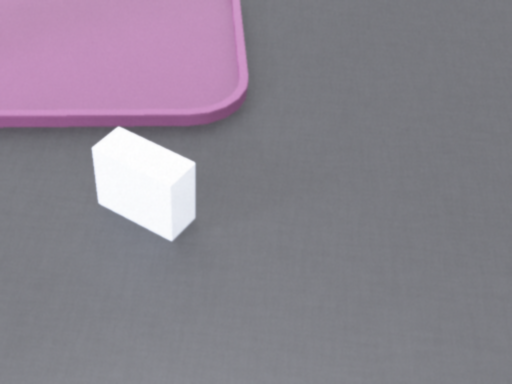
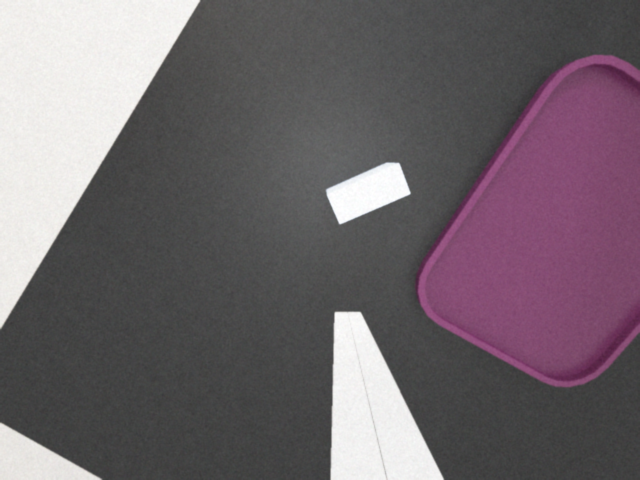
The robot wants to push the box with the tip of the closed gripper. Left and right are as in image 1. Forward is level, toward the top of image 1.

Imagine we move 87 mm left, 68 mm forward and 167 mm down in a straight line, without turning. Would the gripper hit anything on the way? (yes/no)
no
